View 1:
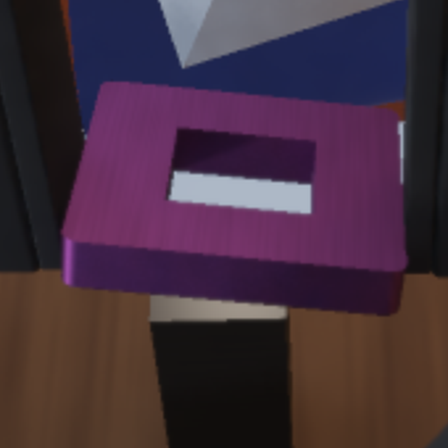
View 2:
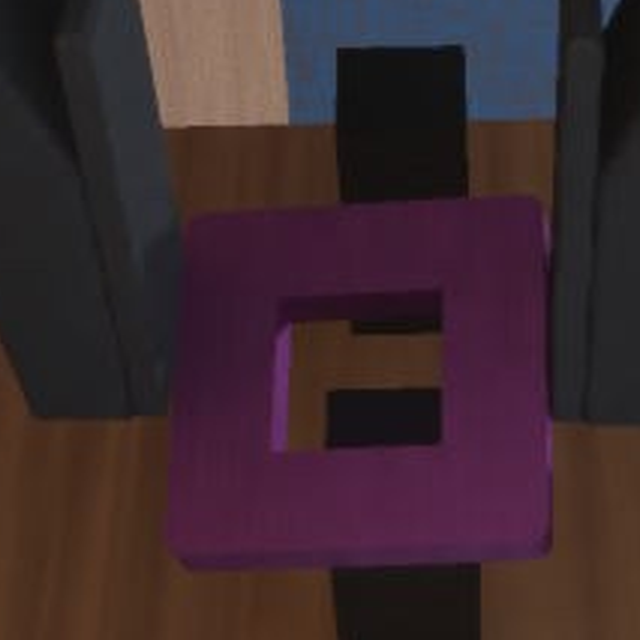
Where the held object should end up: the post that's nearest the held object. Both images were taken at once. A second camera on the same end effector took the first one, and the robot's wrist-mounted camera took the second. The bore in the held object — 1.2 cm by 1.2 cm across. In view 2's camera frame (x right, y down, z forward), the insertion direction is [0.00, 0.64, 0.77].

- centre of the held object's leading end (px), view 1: (239, 214)
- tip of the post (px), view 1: (218, 267)
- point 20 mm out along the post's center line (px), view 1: (203, 104)
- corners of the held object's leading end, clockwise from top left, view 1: (100, 123), (392, 152), (399, 319), (58, 288)
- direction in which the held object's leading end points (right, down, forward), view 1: [-0.11, 0.83, 0.55]
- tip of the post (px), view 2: (401, 446)
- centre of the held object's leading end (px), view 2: (368, 393)
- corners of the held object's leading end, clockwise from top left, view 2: (200, 241), (548, 221), (553, 560), (179, 574)
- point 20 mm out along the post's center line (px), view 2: (391, 262)
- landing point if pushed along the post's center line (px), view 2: (373, 449)
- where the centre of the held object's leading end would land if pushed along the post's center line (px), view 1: (243, 264)
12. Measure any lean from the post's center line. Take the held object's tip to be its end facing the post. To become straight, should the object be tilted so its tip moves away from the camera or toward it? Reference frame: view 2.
It should be tilted so its tip moves toward the camera.
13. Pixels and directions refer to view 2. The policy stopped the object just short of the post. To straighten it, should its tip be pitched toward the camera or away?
Its tip should be pitched toward the camera.
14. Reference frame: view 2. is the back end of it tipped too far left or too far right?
left
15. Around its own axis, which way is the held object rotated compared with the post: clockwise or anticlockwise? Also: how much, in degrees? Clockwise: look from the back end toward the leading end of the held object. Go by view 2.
3 deg clockwise
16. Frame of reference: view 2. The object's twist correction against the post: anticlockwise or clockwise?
The twist correction is anticlockwise.
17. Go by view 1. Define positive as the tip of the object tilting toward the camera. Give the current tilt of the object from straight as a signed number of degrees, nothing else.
16
